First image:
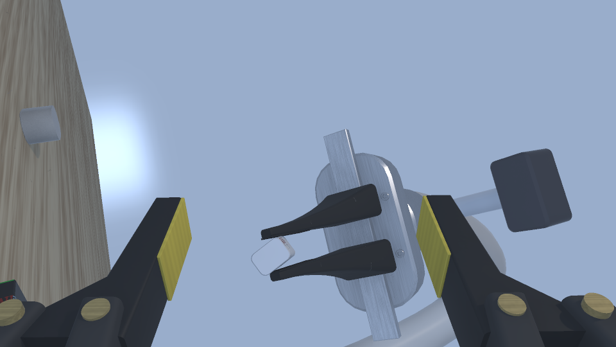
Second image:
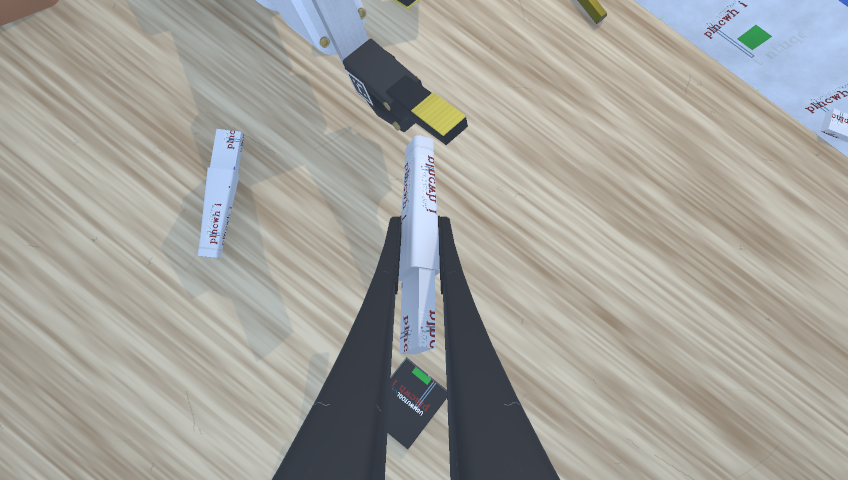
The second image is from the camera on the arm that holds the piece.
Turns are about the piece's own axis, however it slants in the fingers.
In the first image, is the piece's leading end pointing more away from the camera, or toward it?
toward
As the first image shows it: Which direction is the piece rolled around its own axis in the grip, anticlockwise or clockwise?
anticlockwise
